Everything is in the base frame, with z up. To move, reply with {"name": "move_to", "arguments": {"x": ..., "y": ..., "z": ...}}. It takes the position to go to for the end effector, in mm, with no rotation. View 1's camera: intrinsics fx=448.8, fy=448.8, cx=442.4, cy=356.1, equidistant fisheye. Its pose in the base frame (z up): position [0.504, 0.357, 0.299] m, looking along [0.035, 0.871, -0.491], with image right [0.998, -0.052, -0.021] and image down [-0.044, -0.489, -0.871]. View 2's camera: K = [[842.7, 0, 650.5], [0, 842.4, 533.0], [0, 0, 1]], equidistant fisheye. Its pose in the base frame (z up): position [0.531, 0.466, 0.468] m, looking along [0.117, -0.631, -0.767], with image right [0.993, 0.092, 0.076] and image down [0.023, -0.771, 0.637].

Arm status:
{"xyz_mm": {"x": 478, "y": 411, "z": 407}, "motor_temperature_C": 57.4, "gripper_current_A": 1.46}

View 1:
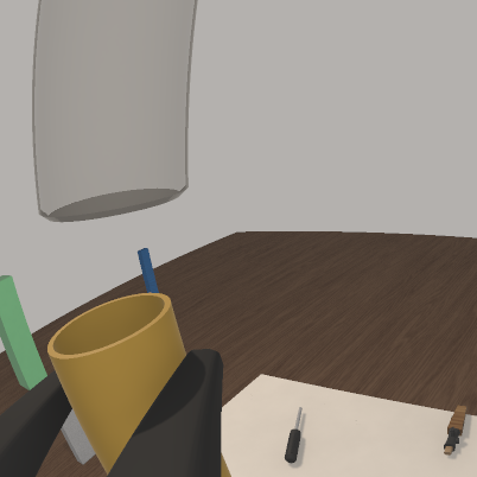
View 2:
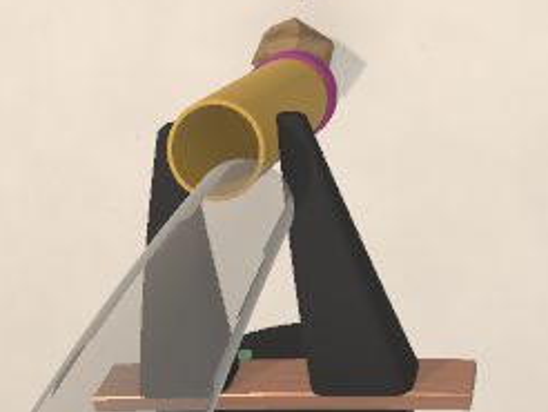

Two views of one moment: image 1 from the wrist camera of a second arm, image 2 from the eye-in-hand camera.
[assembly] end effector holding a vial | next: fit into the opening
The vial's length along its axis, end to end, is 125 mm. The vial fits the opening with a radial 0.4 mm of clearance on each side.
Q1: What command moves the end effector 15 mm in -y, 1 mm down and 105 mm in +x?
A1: {"name": "move_to", "arguments": {"x": 583, "y": 396, "z": 406}}
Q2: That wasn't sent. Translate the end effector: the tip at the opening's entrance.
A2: {"name": "move_to", "arguments": {"x": 463, "y": 419, "z": 385}}
